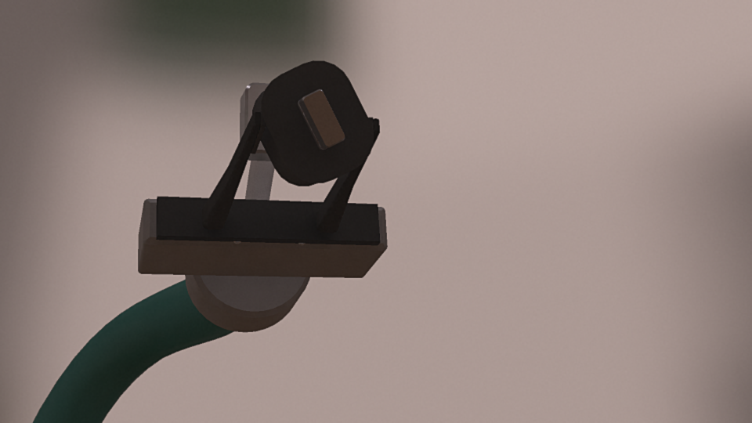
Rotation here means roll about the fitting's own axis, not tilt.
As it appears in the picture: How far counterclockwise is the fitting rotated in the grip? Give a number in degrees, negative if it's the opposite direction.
29
